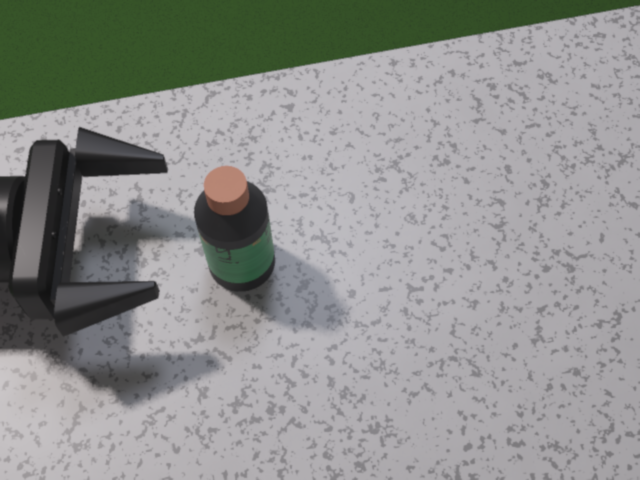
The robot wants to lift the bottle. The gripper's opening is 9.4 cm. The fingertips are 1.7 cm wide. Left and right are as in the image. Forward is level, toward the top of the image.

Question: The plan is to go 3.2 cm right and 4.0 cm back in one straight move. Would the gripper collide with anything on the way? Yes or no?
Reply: Yes
